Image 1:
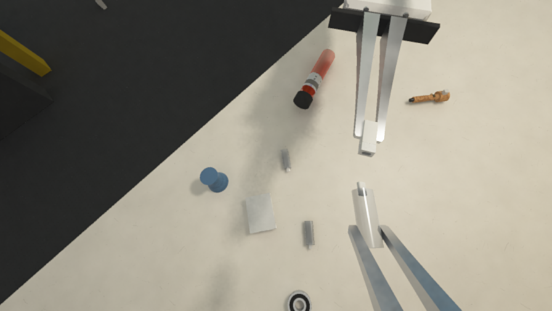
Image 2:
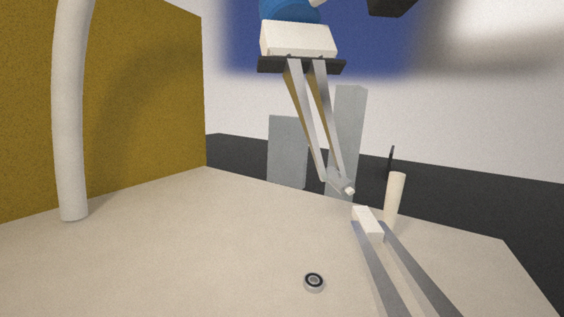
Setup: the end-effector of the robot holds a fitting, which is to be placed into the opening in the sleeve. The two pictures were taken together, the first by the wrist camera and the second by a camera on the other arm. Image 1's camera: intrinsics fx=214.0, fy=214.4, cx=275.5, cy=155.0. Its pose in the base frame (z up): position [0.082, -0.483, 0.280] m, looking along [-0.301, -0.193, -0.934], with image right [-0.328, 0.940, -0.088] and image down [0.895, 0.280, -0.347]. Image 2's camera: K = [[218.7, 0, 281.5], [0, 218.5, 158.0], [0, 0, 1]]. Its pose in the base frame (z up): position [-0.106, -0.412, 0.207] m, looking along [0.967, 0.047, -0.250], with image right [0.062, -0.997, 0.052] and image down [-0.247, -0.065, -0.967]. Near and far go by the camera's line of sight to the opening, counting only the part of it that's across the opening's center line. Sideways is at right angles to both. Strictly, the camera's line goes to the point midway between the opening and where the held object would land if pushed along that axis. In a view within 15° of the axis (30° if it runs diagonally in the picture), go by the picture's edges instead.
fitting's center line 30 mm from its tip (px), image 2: (331, 175)
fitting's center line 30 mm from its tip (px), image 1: (369, 234)
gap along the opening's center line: 21.1 mm
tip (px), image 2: (351, 192)
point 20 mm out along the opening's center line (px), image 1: (363, 181)
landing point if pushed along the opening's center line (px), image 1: (364, 152)
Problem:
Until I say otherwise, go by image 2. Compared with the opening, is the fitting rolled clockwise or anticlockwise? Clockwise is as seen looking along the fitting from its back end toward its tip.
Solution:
clockwise
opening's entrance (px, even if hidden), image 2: (359, 210)
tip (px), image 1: (360, 182)
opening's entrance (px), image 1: (366, 153)
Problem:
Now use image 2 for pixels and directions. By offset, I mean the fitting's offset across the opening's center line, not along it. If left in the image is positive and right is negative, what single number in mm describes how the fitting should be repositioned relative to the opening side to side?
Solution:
+1.5 mm
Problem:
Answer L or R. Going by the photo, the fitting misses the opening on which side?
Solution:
R
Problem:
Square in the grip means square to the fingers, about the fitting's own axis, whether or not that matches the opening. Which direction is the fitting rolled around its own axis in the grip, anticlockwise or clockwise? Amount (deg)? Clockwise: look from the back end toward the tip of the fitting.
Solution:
Can't tell exactly from this view: somewhere between 32° clockwise and 0°. I'd look again from closer, or from another side.
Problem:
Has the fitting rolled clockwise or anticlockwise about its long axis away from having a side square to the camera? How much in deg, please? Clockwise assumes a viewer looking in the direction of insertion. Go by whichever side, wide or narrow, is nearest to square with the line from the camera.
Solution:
Can't tell exactly from this view: somewhere between 8° clockwise and 25° anticlockwise. A closer look or another angle would help.
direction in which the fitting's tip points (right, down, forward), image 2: [0.26, 0.34, -0.90]
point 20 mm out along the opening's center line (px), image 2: (350, 194)
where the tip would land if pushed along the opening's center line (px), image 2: (362, 210)
